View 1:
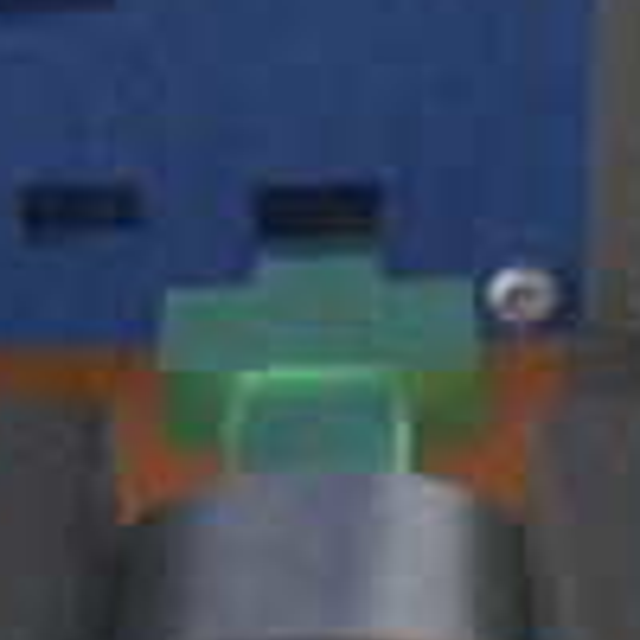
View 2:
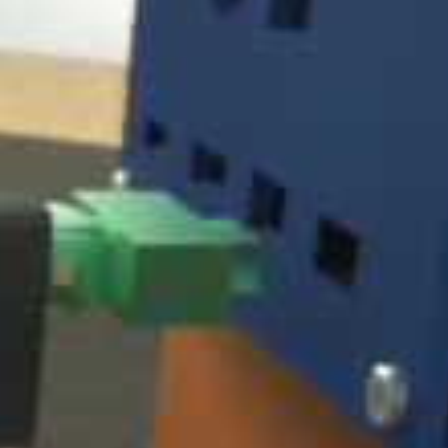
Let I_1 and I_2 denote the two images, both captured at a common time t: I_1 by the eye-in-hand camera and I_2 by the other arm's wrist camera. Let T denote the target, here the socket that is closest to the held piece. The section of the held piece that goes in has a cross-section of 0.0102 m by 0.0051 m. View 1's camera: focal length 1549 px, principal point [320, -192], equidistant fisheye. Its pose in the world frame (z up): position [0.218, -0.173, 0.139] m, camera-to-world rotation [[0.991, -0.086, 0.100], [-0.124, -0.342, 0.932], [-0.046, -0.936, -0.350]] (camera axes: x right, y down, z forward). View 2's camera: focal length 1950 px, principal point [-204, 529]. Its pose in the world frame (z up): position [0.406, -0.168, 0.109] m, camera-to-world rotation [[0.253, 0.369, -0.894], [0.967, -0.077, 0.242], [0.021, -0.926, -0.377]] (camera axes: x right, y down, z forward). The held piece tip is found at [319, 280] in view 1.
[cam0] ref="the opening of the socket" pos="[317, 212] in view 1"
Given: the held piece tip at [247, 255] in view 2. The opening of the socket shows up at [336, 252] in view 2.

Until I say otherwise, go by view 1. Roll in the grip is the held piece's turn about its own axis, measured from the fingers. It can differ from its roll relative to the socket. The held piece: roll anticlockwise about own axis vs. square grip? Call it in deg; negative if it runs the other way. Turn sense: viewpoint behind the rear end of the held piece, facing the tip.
3
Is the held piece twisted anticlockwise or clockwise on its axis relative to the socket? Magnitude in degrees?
0 degrees
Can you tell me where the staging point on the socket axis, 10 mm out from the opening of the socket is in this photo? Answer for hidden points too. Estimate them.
[316, 282]
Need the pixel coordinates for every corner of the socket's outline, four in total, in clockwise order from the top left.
[251, 186], [380, 181], [381, 236], [255, 241]
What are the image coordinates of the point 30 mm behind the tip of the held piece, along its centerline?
[319, 551]
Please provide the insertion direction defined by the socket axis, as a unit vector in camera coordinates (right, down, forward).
[0.00, -0.35, 0.94]
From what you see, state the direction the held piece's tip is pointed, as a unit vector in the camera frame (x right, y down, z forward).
[0.00, -0.35, 0.94]
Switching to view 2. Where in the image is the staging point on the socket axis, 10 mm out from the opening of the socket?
[243, 254]
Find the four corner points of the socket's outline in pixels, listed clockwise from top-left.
[319, 212], [360, 237], [353, 294], [312, 267]
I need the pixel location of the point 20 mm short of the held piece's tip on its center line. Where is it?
[59, 257]
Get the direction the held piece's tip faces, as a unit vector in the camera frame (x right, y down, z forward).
[0.99, -0.03, 0.13]
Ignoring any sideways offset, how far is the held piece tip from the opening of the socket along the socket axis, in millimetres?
9.7 mm
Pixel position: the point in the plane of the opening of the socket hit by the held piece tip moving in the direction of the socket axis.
[336, 253]
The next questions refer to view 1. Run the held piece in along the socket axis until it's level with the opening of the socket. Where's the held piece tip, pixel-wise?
[319, 212]
